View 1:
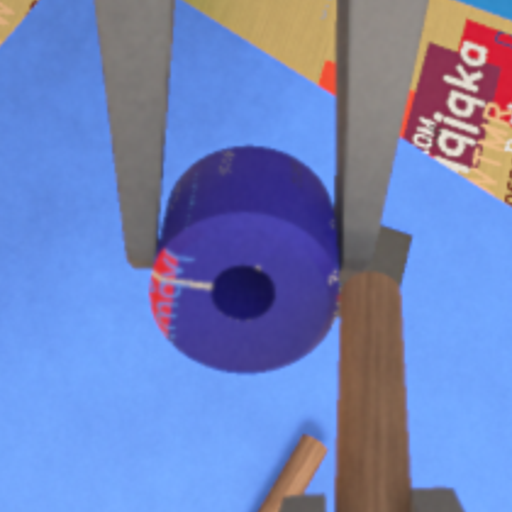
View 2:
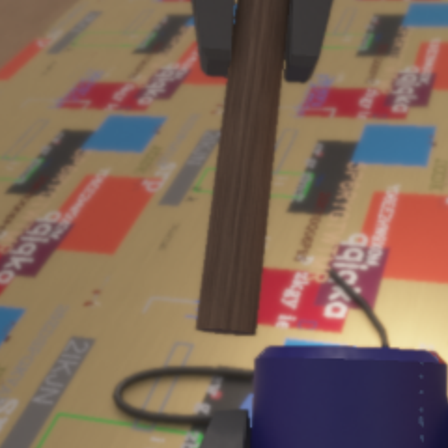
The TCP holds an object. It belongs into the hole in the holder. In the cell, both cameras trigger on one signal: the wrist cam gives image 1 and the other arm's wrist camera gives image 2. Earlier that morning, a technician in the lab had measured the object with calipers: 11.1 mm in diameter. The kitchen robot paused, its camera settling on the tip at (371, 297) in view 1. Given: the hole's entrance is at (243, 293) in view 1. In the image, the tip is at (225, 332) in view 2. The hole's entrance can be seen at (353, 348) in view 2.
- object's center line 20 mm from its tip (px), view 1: (371, 368)
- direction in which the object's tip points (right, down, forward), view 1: [0.05, -0.45, 0.89]
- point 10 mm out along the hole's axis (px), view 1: (240, 324)
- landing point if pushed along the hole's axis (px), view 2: (225, 344)
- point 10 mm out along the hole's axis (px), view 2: (353, 292)
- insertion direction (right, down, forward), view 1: [-0.01, -0.41, 0.91]
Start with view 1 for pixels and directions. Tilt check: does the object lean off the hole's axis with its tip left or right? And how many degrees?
3° right
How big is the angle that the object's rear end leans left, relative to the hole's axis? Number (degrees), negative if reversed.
3
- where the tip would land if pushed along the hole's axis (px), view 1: (370, 290)
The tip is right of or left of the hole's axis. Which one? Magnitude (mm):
23 mm right
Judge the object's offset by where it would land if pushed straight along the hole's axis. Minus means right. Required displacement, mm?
23 mm
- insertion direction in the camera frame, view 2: [-0.03, 0.95, -0.32]
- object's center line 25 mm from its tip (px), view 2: (241, 197)
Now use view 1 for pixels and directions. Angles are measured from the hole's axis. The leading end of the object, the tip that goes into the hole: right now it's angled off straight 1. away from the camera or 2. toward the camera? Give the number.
2
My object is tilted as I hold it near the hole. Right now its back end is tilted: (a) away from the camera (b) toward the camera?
a
